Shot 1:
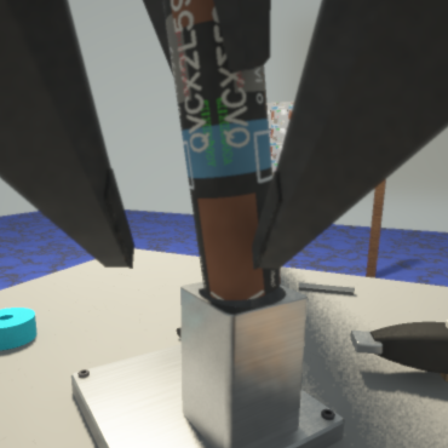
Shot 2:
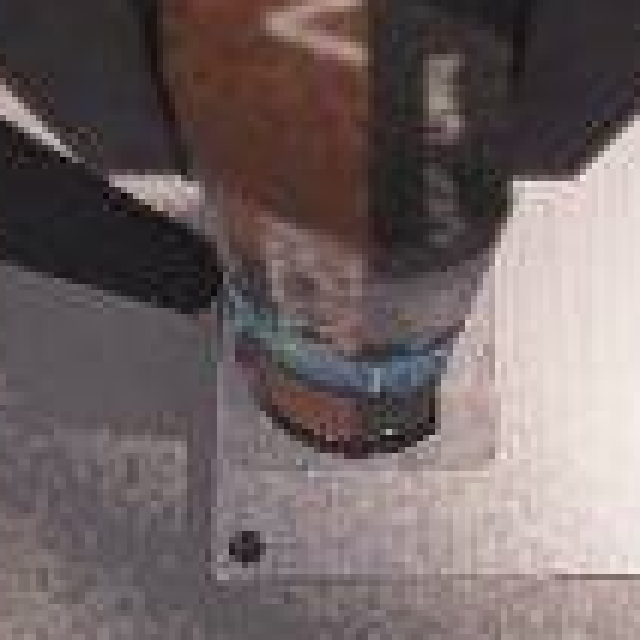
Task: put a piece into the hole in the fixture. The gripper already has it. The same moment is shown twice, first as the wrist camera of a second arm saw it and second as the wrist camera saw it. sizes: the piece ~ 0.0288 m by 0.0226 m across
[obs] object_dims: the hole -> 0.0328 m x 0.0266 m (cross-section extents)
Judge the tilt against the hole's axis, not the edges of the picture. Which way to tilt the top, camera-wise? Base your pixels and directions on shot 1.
Away from the camera.

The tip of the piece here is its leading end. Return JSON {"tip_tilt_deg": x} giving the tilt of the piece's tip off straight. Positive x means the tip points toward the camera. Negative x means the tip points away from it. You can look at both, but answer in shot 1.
{"tip_tilt_deg": -5}

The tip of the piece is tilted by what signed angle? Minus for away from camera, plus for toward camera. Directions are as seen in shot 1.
-5°

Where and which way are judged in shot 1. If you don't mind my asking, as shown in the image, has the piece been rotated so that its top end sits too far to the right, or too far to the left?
Its top end sits 7° too far to the left.

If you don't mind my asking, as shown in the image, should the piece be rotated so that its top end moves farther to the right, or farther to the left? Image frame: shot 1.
Its top end should move 7° farther to the right.

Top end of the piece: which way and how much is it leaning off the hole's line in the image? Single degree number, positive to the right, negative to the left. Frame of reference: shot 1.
-7°
